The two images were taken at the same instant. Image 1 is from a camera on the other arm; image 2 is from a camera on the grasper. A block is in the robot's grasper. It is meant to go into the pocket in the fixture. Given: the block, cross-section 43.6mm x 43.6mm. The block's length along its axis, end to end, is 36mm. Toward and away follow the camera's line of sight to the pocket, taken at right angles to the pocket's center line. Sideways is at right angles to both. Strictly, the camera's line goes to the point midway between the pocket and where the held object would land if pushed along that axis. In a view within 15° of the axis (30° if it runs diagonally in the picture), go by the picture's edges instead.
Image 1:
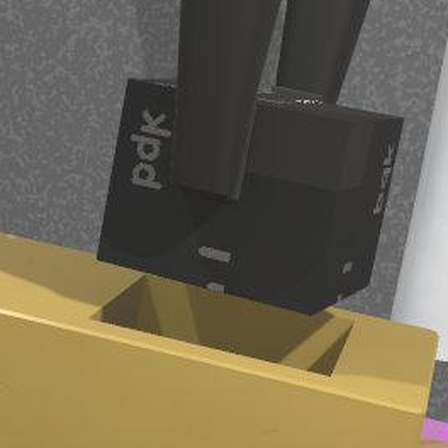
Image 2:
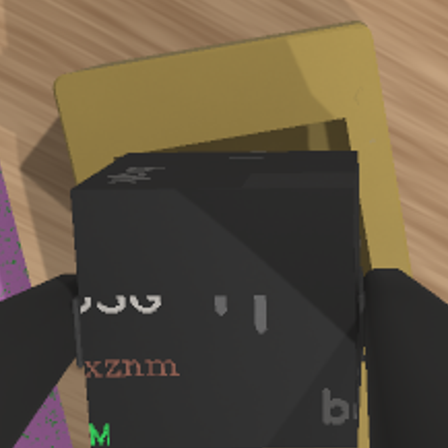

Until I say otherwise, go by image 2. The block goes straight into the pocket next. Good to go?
Not yet. Roll the block 9° anticlockwise, as seen from its back end. Then slide it straight in.
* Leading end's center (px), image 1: (237, 273)
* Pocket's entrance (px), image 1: (228, 320)
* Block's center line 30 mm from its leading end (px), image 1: (265, 127)
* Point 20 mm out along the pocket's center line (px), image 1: (246, 224)
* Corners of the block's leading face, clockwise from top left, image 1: (96, 260), (176, 238), (368, 286), (312, 316)
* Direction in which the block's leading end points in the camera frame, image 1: [-0.16, 0.97, 0.18]
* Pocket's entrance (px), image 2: (252, 250)
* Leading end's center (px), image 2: (247, 262)
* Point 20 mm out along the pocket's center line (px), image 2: (241, 277)
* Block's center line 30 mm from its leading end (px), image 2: (223, 312)
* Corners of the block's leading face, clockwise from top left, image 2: (127, 152), (358, 150), (361, 367), (142, 369)
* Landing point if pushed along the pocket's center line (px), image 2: (252, 250)
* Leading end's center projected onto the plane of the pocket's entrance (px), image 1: (228, 320)
